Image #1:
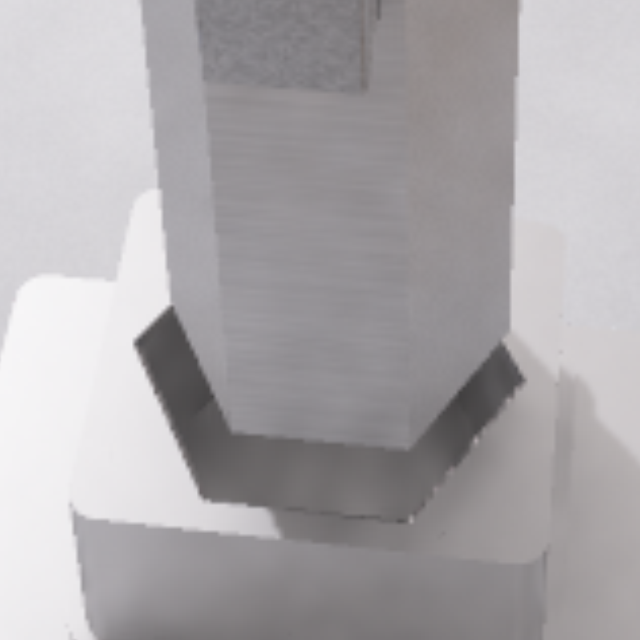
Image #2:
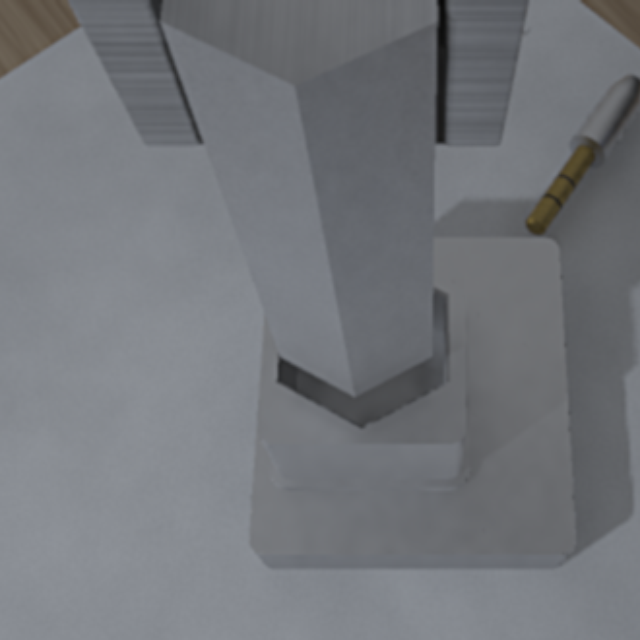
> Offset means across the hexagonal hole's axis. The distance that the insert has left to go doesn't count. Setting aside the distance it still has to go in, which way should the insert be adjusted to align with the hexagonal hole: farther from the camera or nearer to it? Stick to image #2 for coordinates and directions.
Nearer
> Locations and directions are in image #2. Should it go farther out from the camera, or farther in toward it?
Farther in toward the camera, 1.3 mm.
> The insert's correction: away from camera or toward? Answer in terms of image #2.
Toward the camera.
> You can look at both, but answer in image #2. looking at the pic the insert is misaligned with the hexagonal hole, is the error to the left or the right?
to the left
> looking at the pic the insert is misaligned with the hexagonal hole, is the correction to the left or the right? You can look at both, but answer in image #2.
to the right
